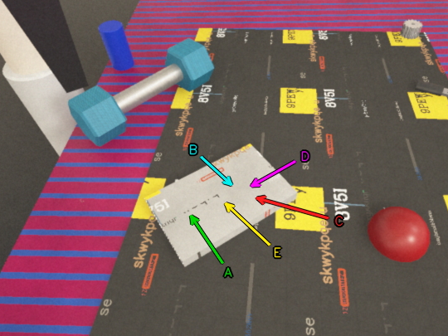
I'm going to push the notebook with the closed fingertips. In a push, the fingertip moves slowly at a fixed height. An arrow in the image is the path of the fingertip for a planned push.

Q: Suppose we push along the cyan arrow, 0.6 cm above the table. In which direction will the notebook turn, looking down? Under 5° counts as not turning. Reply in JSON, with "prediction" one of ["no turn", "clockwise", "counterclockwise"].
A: {"prediction": "clockwise"}
